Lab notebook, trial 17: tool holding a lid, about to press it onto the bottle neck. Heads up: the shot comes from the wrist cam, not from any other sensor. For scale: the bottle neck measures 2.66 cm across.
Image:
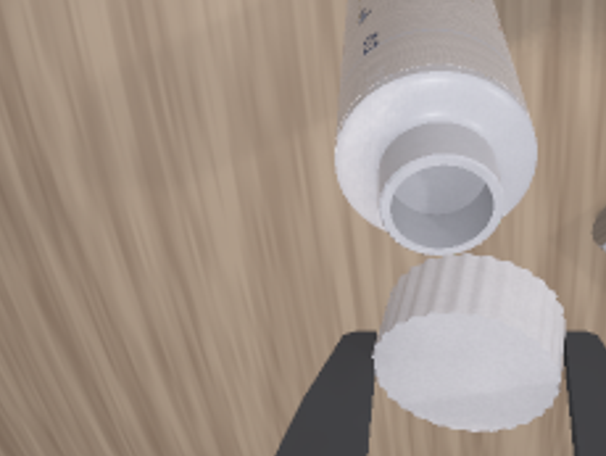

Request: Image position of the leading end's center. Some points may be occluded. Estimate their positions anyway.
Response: x=476, y=319
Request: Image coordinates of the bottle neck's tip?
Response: x=442, y=208
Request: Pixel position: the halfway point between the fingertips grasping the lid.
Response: x=470, y=338
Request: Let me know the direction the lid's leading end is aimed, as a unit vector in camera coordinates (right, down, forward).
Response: [0.14, -0.52, 0.84]
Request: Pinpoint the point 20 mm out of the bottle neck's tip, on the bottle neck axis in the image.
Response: x=449, y=270
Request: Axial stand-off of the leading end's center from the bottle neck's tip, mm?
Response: 29.6 mm
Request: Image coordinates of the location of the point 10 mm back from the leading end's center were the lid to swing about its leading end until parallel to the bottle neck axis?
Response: x=482, y=358
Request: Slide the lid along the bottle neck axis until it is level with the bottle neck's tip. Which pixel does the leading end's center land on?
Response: x=461, y=222
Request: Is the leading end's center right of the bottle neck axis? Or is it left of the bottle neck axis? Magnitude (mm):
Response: right, 3.7 mm
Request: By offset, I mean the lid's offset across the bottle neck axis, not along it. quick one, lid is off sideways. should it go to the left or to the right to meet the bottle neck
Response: to the left
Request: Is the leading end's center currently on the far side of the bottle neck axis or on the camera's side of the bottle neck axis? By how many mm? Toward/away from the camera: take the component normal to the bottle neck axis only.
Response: far side, 4.3 mm
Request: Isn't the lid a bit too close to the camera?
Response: No
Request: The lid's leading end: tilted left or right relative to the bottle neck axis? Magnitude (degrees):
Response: right, 14°
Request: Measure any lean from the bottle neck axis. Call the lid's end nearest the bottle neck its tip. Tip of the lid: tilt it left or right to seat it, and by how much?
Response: Left by 14°
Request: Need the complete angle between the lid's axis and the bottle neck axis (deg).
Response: 14°
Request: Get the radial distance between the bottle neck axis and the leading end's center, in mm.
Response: 5.6 mm
